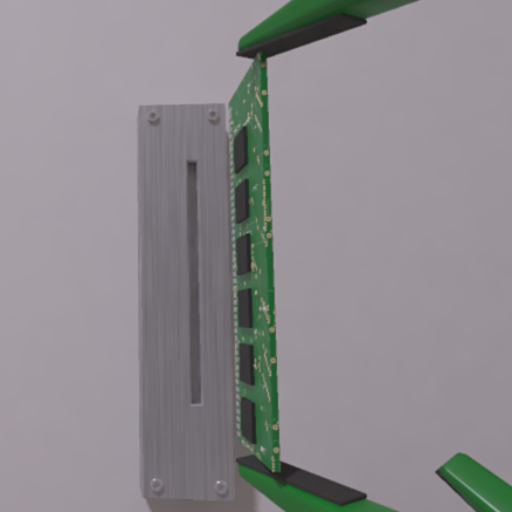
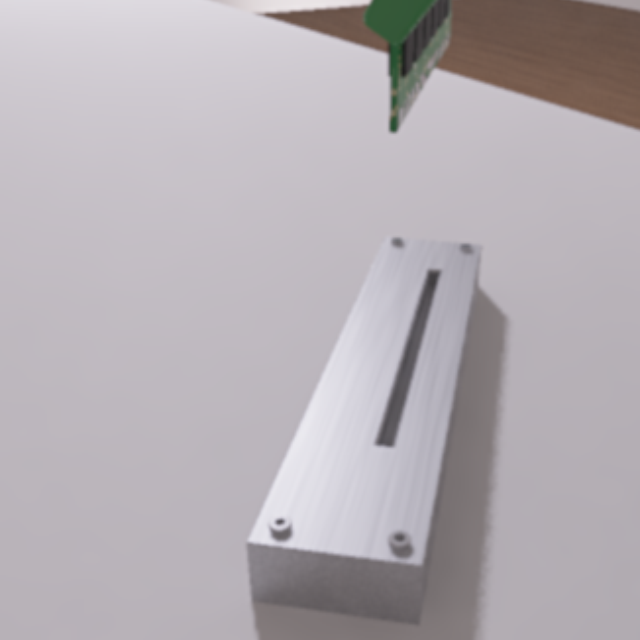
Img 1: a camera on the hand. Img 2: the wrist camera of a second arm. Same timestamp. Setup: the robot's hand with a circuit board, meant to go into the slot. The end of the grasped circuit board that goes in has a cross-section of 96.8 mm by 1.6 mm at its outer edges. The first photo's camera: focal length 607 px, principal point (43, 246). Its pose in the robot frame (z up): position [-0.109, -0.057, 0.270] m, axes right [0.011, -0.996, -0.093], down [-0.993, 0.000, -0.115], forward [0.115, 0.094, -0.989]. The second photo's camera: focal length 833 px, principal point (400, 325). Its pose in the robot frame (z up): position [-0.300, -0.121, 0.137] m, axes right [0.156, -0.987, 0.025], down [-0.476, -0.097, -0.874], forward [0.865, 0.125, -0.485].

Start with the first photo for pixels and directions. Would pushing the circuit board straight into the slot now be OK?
Yes. It's lined up and straight, so push it straight in.
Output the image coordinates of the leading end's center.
(235, 266)
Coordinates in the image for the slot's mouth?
(194, 280)
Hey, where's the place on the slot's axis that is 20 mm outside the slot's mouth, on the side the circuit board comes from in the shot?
(202, 276)
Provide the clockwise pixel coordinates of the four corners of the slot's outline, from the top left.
(187, 162), (197, 162), (201, 403), (191, 402)
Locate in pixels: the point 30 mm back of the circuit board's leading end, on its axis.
(262, 255)
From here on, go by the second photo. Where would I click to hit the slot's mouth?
(414, 341)
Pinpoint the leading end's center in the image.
(425, 78)
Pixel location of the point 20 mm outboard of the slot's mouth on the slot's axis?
(416, 279)
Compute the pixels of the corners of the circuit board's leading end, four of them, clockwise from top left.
(443, 44), (448, 44), (399, 130), (391, 129)
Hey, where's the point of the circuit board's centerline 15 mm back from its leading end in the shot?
(427, 13)
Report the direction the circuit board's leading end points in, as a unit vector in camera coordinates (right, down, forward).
[-0.02, 0.87, 0.48]
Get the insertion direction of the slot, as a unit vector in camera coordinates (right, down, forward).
[-0.02, 0.87, 0.49]
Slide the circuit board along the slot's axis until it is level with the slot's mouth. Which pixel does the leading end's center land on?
(415, 342)
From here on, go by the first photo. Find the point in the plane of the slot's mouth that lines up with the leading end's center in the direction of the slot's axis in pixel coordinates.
(195, 281)
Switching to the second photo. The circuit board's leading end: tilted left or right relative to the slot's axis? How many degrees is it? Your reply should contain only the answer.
0 degrees
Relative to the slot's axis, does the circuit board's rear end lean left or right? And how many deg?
0 degrees
